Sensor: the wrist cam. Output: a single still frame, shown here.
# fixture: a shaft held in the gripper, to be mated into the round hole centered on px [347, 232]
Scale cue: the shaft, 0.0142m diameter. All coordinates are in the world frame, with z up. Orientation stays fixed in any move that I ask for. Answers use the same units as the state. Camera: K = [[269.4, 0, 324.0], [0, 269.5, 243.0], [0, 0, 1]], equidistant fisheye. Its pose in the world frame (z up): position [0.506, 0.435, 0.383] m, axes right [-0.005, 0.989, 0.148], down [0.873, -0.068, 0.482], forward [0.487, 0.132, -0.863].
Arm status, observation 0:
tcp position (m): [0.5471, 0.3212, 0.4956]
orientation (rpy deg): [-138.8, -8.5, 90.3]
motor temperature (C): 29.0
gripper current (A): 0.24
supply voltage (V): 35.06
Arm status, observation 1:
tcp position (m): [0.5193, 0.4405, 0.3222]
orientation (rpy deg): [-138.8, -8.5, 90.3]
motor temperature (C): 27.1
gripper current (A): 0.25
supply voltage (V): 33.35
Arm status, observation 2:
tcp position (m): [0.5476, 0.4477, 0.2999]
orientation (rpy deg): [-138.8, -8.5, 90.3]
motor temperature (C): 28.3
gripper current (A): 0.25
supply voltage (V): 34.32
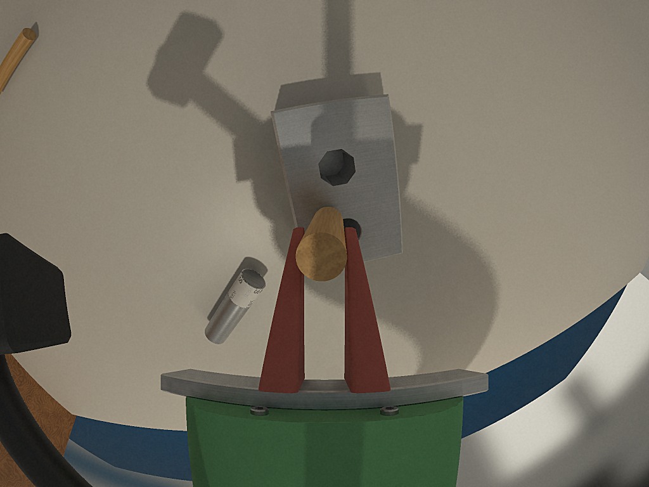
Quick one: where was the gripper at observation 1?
[0.5193, 0.4405, 0.3222]
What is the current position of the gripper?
[0.5476, 0.4477, 0.2999]
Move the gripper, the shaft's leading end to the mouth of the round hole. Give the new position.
[0.5553, 0.4578, 0.2977]
